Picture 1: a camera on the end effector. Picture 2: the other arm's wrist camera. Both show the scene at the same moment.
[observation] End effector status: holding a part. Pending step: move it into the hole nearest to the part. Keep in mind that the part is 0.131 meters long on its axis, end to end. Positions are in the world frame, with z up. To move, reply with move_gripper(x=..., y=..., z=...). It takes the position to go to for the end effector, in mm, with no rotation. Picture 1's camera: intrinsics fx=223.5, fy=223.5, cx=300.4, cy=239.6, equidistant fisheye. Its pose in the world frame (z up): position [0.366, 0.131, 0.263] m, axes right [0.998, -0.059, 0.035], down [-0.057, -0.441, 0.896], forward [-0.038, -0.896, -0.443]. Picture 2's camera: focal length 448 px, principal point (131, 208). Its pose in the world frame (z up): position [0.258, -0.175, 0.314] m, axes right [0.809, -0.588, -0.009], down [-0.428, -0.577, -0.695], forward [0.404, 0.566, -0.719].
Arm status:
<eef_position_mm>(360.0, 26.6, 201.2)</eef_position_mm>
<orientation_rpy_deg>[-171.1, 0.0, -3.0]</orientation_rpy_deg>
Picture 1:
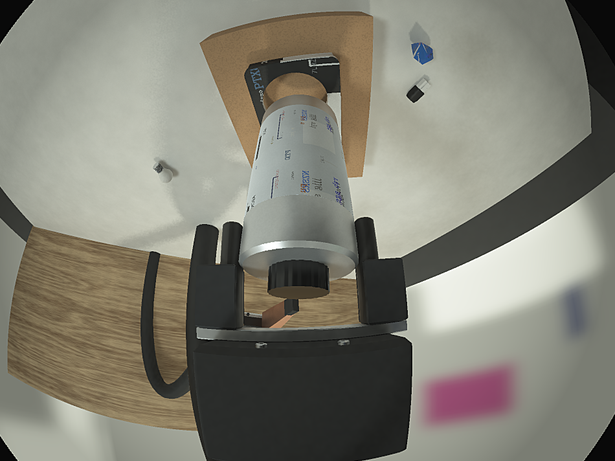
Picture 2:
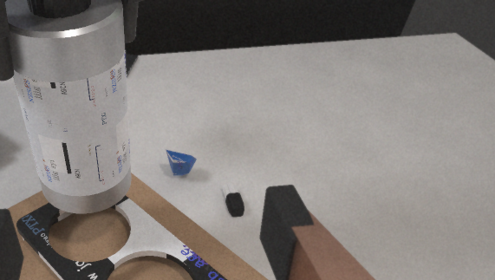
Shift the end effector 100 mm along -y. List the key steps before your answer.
Now at (360.0, 26.6, 201.2)
Move by (0.0, -100.0, 0.0)
x: 360.0 + 0.0 = 360.0
y: 26.6 - 100.0 = -73.4
z: 201.2 + 0.0 = 201.2
=> move_gripper(x=360.0, y=-73.4, z=201.2)

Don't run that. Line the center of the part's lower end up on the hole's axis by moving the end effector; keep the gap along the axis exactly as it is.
move_gripper(x=357.3, y=25.8, z=201.2)

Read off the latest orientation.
[-171.1, 0.0, -3.0]
